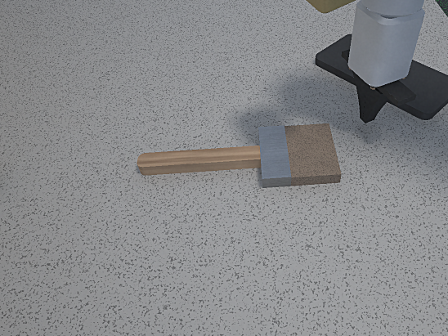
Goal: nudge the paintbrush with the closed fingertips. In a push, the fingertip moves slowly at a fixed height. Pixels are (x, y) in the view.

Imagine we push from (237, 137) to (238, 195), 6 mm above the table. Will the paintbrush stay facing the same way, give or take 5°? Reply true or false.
false
